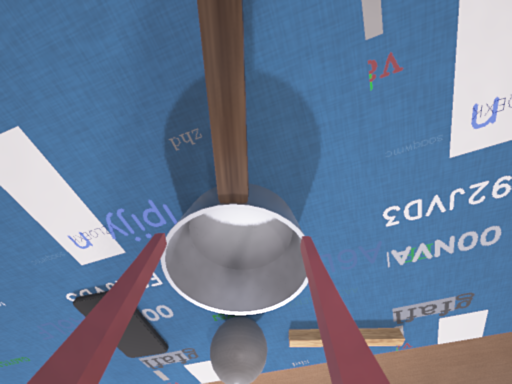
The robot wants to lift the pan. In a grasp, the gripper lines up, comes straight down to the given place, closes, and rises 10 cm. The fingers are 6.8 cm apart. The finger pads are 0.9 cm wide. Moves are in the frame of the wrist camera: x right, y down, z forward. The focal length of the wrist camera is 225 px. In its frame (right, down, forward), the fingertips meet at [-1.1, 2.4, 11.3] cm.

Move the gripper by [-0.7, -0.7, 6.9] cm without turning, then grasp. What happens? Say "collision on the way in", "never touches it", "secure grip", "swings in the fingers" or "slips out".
collision on the way in
